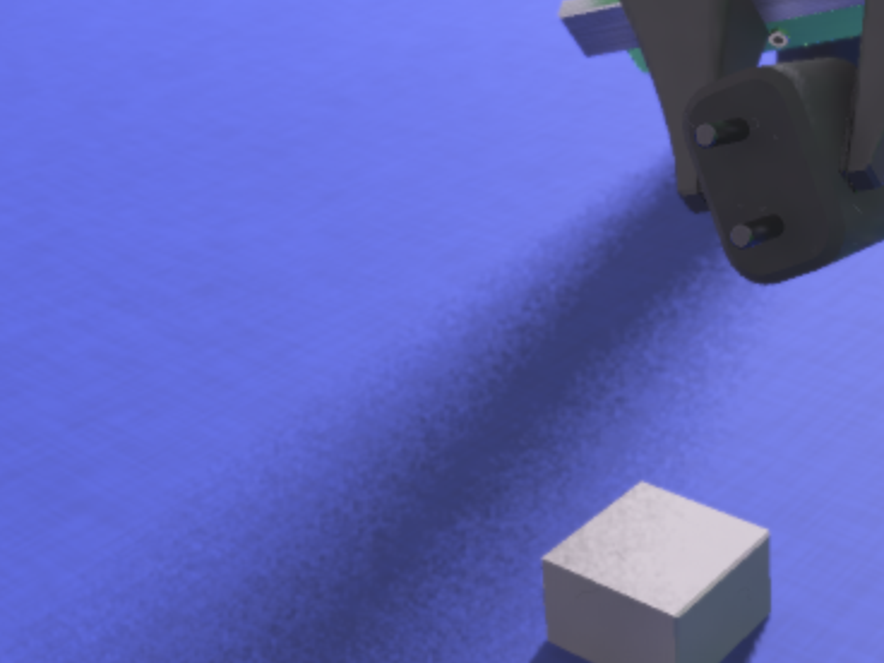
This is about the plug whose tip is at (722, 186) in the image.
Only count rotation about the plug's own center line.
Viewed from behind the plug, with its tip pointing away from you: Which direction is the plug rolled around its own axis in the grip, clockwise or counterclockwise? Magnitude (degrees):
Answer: 11 degrees clockwise
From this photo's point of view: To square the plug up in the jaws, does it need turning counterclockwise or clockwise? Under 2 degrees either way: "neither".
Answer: clockwise
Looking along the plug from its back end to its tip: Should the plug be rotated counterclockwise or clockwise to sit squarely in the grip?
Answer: counterclockwise
